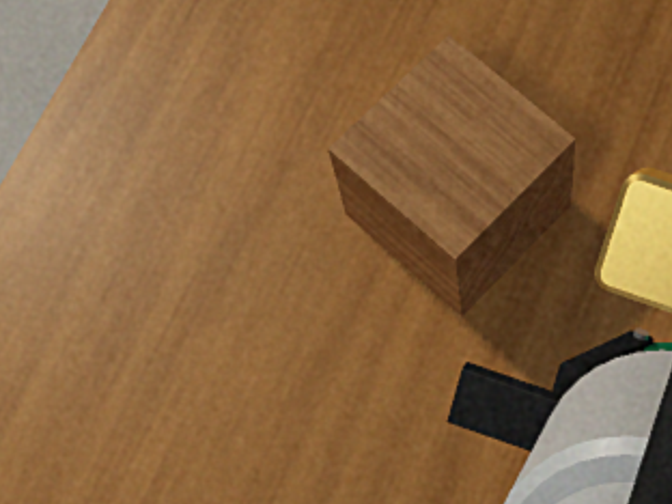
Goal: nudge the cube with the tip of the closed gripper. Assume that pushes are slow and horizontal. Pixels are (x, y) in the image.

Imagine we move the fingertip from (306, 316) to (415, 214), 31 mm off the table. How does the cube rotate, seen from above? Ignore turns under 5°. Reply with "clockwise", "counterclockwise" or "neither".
neither
